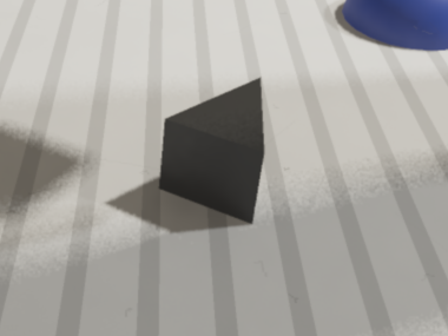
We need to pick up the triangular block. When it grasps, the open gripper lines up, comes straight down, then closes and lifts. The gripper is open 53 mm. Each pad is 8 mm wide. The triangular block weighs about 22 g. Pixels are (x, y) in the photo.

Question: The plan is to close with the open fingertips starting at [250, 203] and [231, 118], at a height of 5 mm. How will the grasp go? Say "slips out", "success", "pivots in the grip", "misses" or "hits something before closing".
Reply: hits something before closing
